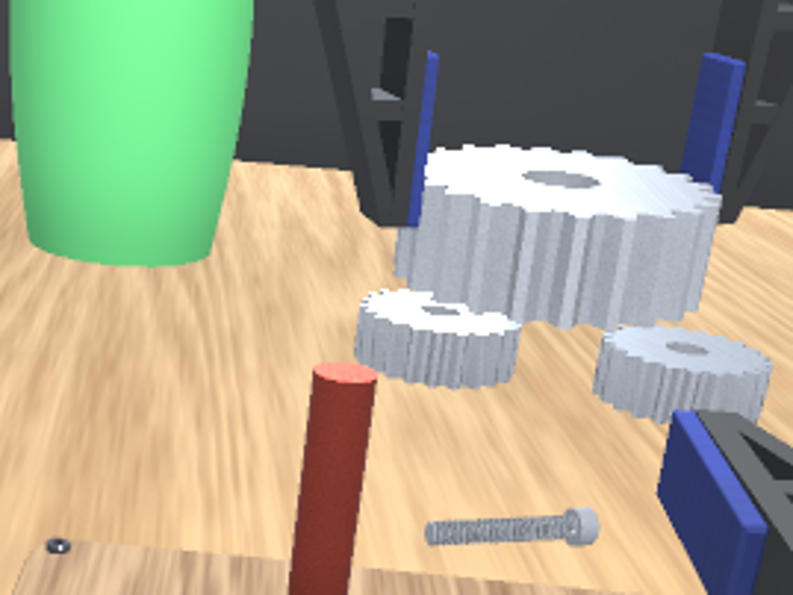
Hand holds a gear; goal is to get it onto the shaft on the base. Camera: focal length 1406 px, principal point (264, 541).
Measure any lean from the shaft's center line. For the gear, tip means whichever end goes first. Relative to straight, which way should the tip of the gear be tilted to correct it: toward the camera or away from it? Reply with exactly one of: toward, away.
toward
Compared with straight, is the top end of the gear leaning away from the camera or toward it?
Toward
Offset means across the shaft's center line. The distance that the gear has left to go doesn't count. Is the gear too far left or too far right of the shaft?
right
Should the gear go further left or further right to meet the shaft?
left
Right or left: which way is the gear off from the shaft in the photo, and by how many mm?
Right, 31.3 mm
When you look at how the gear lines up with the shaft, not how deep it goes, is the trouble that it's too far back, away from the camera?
Yes
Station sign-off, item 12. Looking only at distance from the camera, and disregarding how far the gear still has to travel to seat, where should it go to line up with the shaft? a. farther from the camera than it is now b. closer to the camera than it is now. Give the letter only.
b
